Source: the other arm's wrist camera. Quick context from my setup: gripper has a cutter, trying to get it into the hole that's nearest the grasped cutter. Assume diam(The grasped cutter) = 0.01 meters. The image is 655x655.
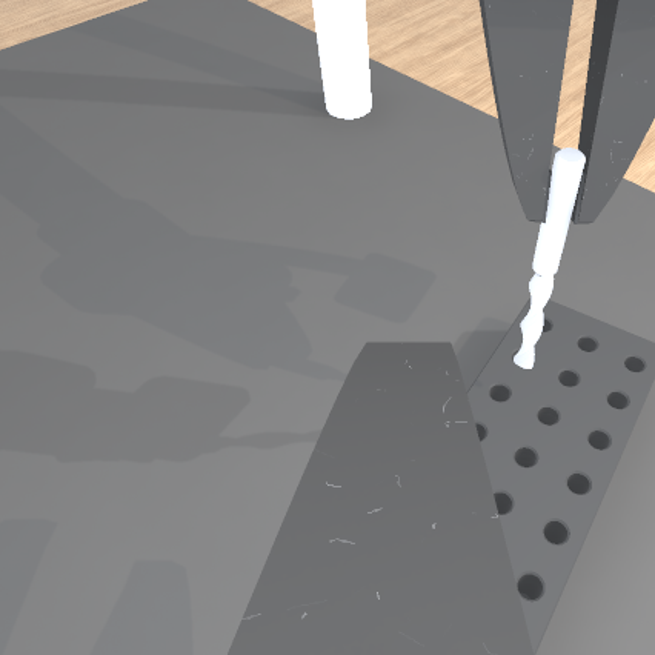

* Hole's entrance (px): (499,392)
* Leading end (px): (522,363)
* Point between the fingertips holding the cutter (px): (556,217)
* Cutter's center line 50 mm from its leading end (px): (539,290)
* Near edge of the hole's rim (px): (497,400)
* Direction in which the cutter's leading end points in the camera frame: [-0.02, 0.60, 0.80]
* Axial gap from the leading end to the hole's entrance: 25.2 mm
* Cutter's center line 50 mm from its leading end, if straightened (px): (539,290)
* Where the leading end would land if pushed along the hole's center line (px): (516,393)
